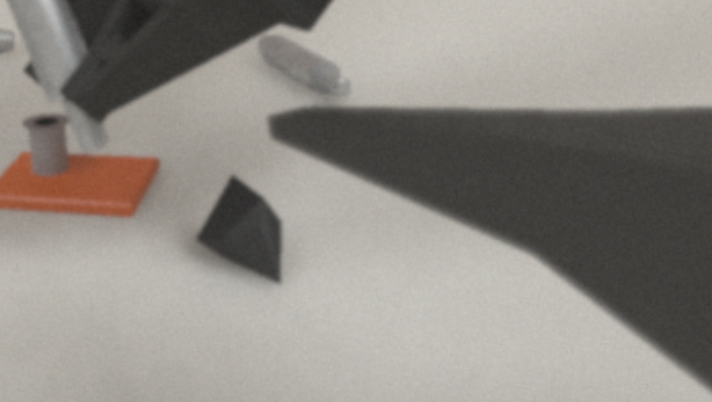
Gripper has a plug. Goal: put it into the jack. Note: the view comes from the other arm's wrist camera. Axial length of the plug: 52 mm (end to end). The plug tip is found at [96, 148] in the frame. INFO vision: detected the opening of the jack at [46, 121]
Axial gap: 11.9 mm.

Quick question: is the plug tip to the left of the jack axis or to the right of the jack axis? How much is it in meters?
0.0099 m right

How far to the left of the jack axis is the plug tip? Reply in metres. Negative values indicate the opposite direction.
-0.0099

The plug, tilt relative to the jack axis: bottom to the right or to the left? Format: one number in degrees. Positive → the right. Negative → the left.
+18

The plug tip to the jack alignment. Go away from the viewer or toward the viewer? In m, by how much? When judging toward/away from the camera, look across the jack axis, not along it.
0.0505 m away

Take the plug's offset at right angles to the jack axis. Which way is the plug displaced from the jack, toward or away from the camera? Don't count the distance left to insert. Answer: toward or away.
toward

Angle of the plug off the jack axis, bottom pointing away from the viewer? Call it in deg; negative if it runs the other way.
-11

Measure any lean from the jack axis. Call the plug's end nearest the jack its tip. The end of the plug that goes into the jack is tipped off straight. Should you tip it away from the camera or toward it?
away
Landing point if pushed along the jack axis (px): [101, 208]
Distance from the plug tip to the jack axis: 0.0515 m
